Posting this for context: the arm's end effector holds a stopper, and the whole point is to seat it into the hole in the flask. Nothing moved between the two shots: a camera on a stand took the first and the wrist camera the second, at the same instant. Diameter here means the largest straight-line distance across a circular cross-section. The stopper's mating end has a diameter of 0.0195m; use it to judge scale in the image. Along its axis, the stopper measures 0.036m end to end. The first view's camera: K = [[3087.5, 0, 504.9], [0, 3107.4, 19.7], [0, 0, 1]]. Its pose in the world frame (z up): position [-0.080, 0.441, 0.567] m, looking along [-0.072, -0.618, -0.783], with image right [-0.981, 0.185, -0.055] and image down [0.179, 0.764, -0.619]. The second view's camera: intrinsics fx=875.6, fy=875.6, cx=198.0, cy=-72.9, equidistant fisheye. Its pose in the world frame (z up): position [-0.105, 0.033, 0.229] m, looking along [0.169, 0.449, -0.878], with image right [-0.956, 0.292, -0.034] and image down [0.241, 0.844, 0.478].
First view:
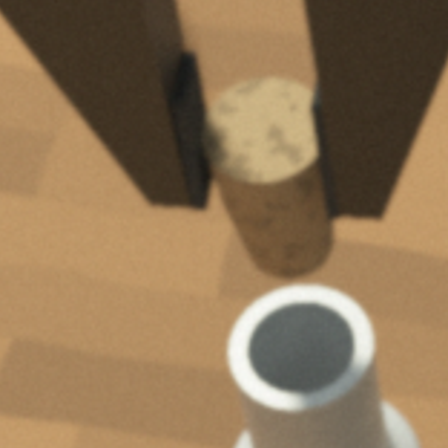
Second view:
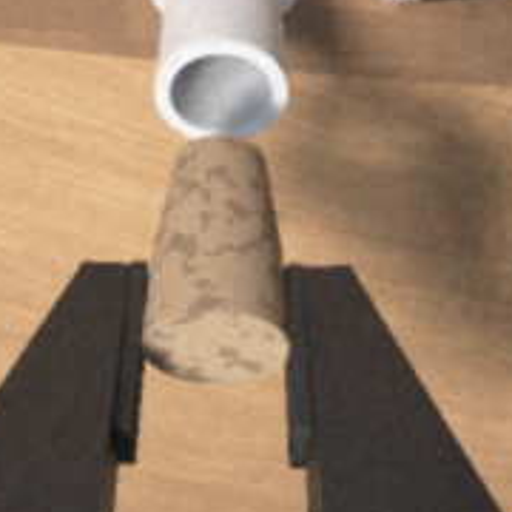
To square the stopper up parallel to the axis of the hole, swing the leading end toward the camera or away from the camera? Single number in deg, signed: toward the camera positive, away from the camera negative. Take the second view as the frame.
-3
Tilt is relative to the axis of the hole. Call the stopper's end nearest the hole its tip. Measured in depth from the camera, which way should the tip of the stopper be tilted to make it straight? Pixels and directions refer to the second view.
Away from the camera
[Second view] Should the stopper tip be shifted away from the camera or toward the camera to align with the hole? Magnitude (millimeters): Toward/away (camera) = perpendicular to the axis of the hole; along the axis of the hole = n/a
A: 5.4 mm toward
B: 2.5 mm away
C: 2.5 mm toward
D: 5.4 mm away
D
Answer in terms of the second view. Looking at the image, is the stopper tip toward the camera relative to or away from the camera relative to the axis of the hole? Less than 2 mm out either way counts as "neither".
Toward
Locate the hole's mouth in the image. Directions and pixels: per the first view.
(301, 346)
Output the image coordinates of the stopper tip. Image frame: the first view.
(291, 241)
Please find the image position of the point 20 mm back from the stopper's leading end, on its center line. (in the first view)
(276, 180)
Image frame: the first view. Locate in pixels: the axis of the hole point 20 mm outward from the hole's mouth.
(288, 285)
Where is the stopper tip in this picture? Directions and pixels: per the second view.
(220, 166)
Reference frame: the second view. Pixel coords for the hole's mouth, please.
(221, 94)
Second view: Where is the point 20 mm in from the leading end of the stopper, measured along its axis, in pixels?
(217, 262)
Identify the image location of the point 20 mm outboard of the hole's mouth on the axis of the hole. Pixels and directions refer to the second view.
(219, 166)
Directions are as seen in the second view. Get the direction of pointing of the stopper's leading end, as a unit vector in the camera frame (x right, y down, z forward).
[0.04, -0.53, 0.85]
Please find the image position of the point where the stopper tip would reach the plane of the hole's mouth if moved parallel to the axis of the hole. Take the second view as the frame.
(222, 72)
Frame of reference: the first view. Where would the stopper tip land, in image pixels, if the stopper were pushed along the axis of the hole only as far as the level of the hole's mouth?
(306, 321)
